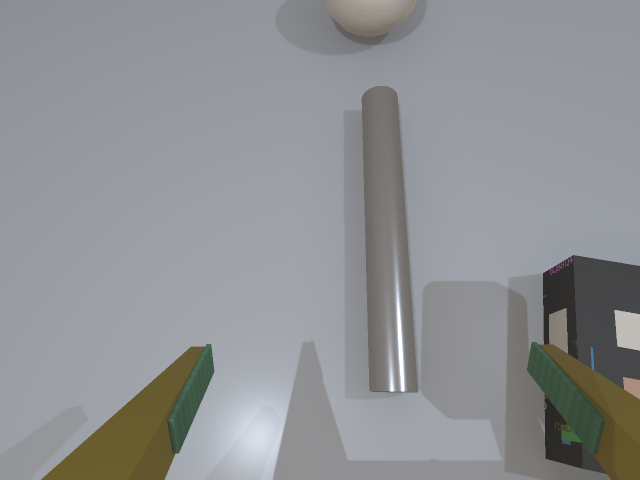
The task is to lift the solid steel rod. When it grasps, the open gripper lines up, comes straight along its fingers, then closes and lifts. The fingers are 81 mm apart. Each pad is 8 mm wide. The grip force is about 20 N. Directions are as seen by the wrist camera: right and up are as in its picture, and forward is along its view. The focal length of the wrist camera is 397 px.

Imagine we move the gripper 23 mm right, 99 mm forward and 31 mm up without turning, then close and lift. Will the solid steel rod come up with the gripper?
No.

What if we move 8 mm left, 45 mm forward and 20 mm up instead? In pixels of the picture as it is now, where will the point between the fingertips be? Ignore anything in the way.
[333, 268]

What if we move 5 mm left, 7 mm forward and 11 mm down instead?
[347, 389]
